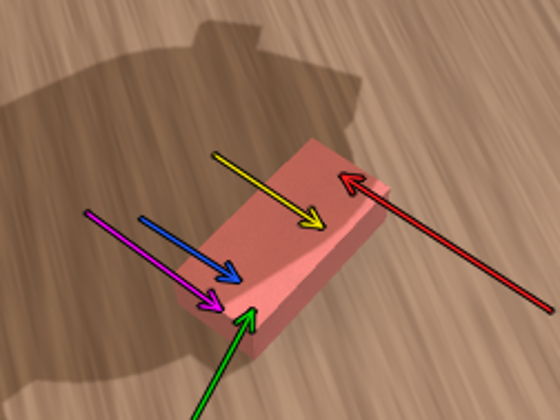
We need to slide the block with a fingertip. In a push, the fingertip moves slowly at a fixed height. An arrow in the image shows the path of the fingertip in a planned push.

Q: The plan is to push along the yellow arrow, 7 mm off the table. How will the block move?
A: It slides, and turns clockwise by about 45° (seen from above).
